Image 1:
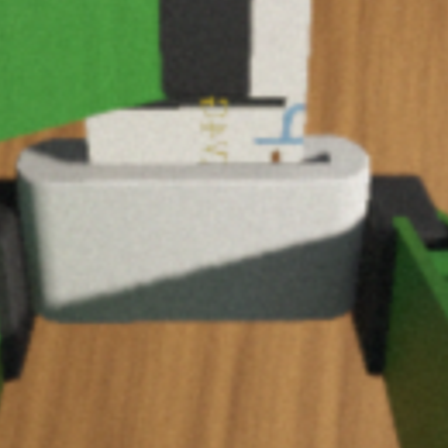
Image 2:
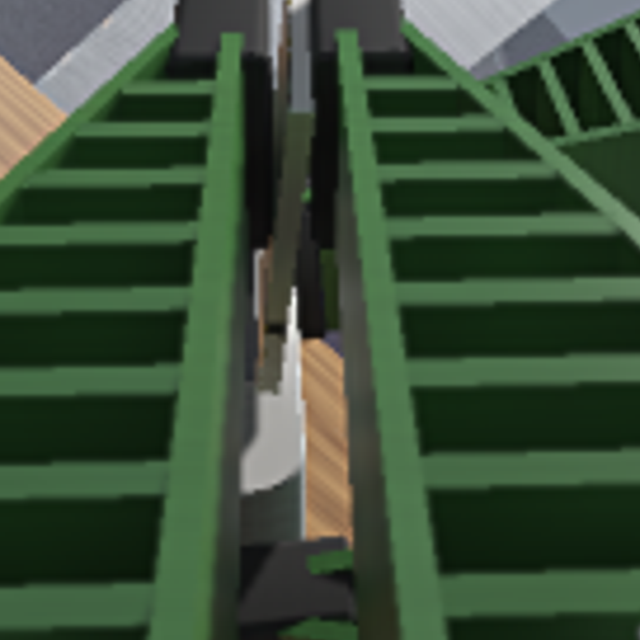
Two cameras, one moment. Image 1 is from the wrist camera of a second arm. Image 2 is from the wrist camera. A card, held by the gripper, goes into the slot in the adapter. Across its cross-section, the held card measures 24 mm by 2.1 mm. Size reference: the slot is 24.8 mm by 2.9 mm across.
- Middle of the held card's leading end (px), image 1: (196, 158)
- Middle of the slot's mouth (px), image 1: (225, 157)
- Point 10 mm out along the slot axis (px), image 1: (226, 81)
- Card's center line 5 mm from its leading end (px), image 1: (195, 122)
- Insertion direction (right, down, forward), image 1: [0.00, 0.89, 0.46]
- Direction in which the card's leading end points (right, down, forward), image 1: [0.02, 0.83, 0.55]
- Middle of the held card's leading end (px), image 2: (269, 298)
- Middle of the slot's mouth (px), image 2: (242, 287)
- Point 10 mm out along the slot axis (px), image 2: (239, 210)
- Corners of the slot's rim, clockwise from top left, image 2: (228, 209), (254, 208), (259, 380), (228, 382)
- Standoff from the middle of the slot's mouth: 1.5 mm
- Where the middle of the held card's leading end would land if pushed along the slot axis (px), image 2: (269, 309)
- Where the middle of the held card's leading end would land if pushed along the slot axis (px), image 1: (196, 169)

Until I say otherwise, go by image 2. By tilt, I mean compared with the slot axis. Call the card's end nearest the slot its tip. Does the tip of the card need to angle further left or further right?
Further right

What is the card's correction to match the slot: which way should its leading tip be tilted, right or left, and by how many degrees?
Right, 5.9 degrees

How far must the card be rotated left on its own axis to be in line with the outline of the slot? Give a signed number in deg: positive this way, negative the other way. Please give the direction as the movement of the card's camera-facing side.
-2.2

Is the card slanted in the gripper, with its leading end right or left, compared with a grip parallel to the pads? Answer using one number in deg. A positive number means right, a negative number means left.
-6.0

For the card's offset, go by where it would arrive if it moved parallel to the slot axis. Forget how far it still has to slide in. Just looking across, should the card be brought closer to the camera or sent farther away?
farther away

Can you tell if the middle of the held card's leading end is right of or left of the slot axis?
Right

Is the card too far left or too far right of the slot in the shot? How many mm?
Right, 2.7 mm
